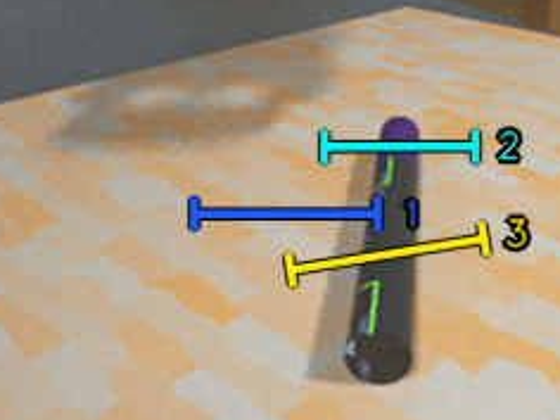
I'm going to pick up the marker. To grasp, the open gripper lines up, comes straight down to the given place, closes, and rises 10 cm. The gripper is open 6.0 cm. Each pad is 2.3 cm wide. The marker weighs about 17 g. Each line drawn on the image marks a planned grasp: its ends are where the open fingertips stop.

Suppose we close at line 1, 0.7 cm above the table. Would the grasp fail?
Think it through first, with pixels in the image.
Open fingertips: (194, 213) and (377, 213)
Way in: a finger hits the marker at (393, 175).
Answer: Yes
